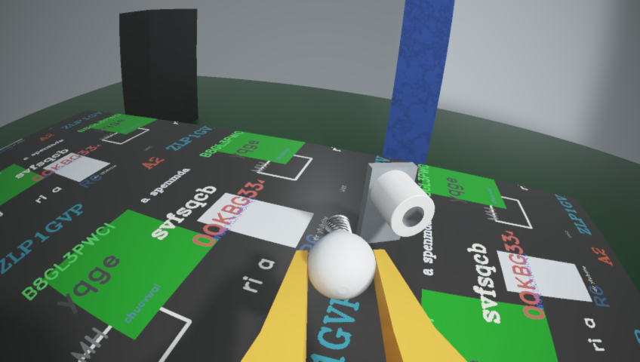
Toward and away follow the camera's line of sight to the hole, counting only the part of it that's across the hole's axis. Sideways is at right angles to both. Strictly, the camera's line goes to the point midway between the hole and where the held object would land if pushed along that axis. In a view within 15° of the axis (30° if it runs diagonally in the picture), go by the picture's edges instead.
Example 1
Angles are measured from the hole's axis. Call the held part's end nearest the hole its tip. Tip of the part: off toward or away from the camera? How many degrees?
Away, 9°
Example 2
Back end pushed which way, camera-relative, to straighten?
Away from the camera.
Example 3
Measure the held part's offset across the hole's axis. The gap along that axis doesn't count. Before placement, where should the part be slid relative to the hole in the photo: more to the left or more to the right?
It should be slid more to the right.
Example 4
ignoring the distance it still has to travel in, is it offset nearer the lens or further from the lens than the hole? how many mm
nearer the lens, 32.4 mm
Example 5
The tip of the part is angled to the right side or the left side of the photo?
It is angled to the right side.
